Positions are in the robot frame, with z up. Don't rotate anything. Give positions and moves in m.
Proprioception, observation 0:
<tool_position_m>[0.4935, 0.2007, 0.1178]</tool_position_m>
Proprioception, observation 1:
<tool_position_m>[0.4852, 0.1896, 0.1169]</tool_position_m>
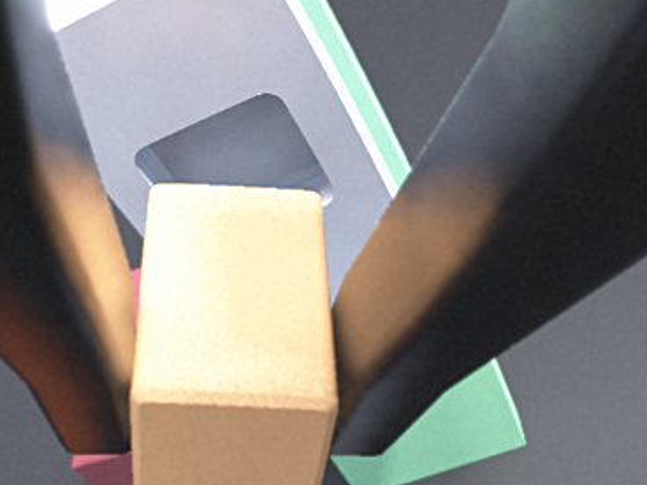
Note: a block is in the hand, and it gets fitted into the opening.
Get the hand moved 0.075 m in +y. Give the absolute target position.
[0.4852, 0.2646, 0.1169]
